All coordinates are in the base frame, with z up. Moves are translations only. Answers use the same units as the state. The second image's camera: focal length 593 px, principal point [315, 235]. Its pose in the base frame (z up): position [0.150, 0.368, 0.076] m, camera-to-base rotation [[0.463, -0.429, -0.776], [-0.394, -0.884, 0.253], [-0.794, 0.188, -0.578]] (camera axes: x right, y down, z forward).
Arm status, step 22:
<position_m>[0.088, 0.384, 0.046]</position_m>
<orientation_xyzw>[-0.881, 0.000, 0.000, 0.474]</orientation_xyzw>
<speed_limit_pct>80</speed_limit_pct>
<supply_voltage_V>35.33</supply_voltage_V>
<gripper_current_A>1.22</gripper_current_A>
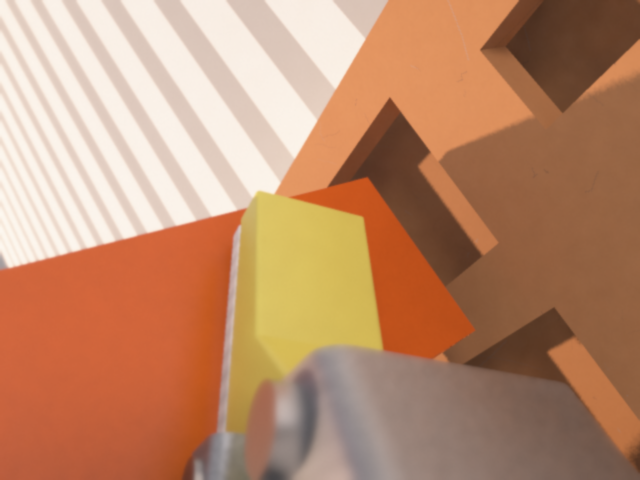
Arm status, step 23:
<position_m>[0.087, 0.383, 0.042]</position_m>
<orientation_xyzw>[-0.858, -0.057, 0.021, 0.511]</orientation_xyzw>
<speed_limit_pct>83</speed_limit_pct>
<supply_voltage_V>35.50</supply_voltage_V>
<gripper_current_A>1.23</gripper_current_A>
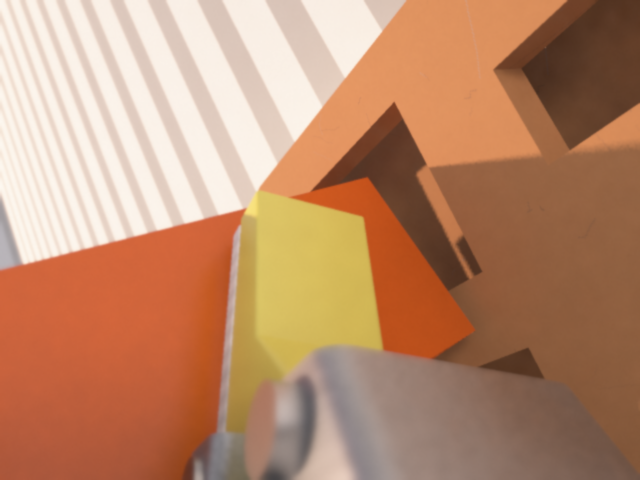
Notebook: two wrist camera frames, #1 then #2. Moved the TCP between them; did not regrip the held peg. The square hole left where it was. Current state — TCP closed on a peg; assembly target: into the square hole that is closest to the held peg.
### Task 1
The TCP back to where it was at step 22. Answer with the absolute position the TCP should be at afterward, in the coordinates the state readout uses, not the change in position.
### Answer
[0.088, 0.384, 0.046]
